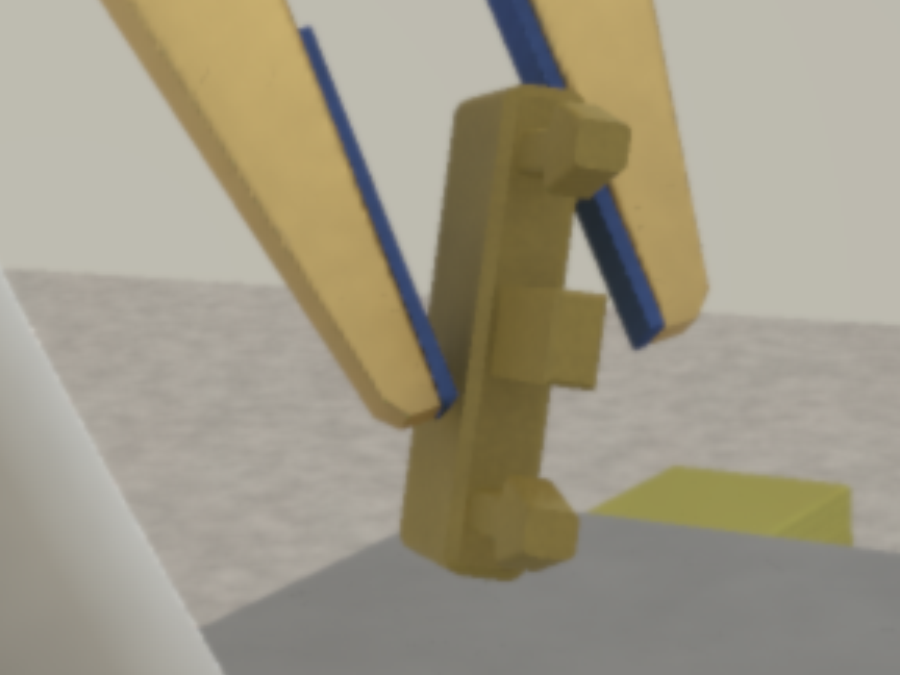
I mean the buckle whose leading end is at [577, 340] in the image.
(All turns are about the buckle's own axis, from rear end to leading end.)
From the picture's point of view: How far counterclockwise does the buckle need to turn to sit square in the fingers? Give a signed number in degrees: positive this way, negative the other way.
26
